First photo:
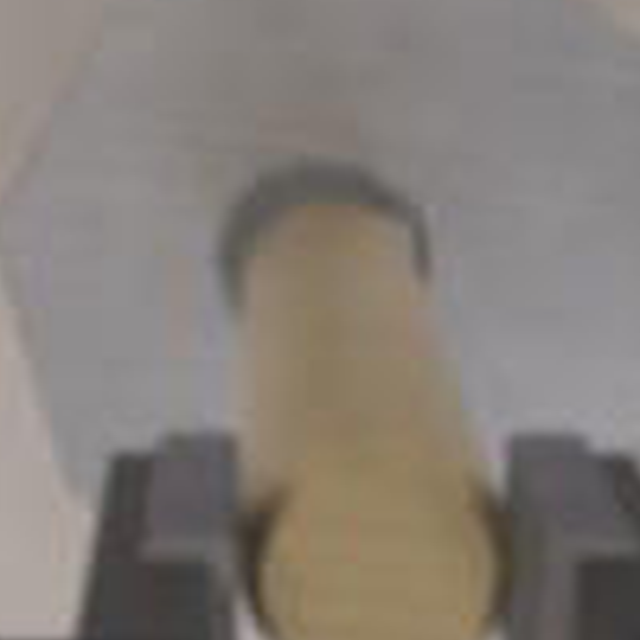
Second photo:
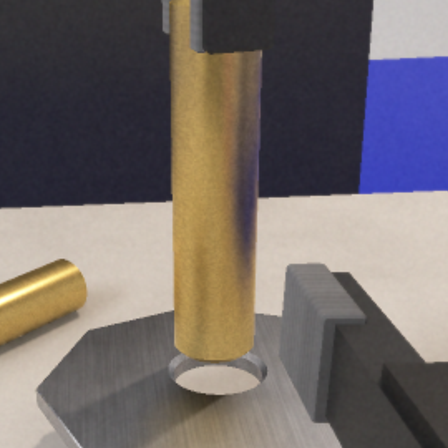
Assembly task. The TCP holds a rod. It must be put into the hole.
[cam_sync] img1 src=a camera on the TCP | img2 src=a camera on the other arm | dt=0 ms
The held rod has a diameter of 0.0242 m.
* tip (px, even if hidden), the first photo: (329, 283)
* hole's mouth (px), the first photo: (323, 259)
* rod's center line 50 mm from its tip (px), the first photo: (348, 391)
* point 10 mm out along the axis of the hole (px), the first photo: (325, 276)
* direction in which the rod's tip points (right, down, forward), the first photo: [0.00, -0.36, 0.93]
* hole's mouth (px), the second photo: (217, 369)
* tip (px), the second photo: (213, 347)
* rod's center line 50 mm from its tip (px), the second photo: (214, 191)
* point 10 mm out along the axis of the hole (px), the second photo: (217, 340)
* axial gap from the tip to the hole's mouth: 8.2 mm
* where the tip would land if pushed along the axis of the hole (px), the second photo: (213, 370)
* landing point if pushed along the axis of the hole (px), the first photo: (327, 269)
